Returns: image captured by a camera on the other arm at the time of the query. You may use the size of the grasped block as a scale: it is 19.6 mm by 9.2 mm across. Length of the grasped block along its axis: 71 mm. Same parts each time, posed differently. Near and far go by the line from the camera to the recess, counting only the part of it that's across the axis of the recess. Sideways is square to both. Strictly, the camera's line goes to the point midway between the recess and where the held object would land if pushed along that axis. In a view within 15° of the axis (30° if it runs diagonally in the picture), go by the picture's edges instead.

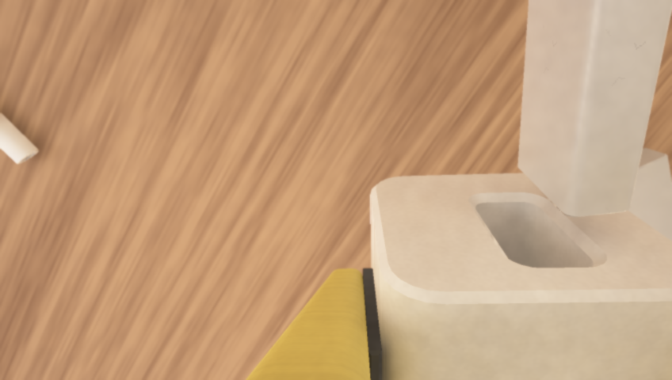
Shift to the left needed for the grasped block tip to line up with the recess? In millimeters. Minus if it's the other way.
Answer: 4.5
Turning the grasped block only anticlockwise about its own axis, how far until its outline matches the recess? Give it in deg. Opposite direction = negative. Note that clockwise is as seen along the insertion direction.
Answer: 0
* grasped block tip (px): (566, 186)
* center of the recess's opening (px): (527, 223)
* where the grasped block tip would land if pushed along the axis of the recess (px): (560, 215)
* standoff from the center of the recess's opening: 5.4 mm

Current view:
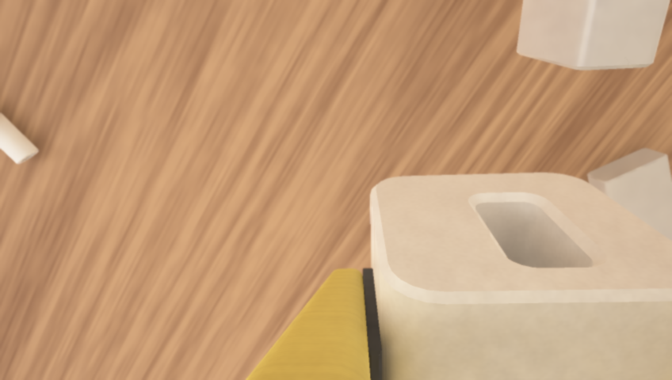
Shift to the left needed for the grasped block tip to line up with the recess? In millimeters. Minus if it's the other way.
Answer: 2.1
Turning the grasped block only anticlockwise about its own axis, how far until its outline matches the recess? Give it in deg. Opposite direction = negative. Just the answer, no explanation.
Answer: 0
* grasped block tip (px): (573, 59)
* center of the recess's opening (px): (527, 223)
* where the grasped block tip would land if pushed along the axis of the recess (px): (542, 223)
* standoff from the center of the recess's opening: 25.8 mm

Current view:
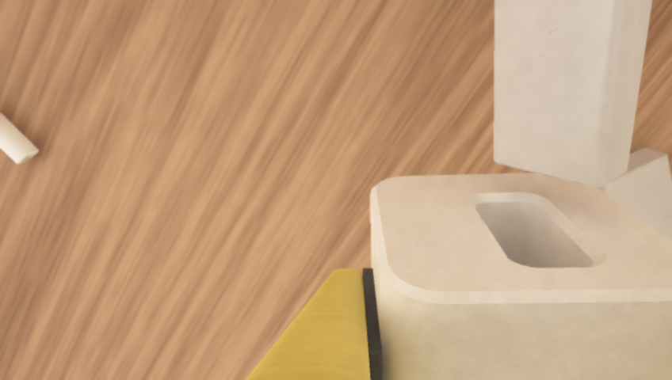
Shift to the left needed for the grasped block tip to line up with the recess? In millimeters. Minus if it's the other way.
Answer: 2.4
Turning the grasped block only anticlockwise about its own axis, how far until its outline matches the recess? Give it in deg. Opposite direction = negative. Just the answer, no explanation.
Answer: -34
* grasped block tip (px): (554, 166)
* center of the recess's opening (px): (527, 223)
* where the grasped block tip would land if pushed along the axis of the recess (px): (547, 201)
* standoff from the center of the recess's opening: 6.8 mm

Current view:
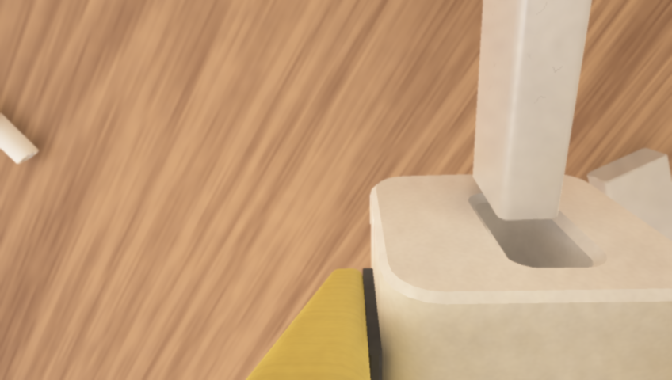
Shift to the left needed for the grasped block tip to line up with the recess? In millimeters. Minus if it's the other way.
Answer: -3.4
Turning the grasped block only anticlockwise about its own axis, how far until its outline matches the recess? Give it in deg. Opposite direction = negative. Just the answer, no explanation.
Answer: 3
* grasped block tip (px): (510, 195)
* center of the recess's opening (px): (527, 223)
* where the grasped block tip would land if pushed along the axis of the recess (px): (508, 204)
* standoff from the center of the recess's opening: 1.9 mm
